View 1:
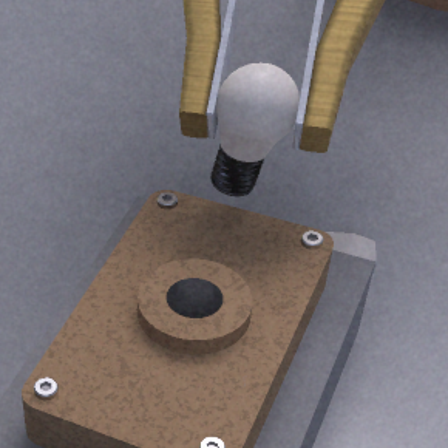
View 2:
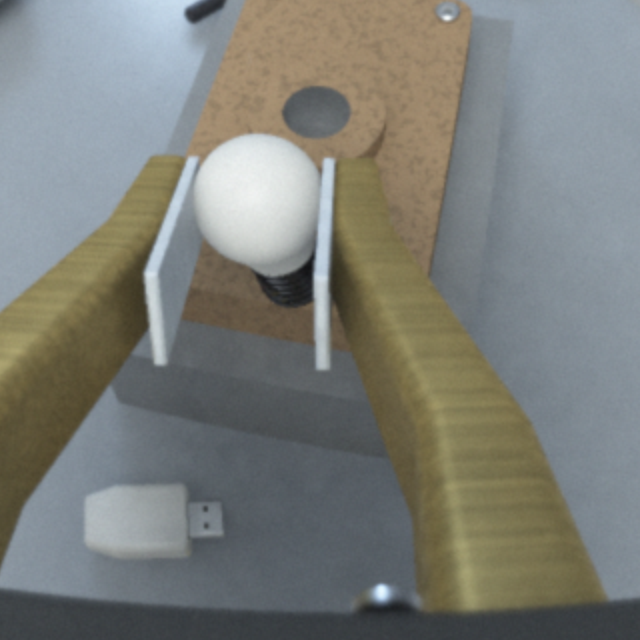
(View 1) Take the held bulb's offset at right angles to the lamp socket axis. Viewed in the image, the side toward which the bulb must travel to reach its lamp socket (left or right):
Left

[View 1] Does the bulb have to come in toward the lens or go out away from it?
in

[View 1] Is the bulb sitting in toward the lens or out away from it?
out

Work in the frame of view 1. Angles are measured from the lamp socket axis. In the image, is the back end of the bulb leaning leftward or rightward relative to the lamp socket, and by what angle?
Rightward, 10°

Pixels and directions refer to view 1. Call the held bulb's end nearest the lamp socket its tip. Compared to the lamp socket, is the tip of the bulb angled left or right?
Left.

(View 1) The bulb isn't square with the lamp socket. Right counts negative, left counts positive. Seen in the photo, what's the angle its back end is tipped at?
-10°
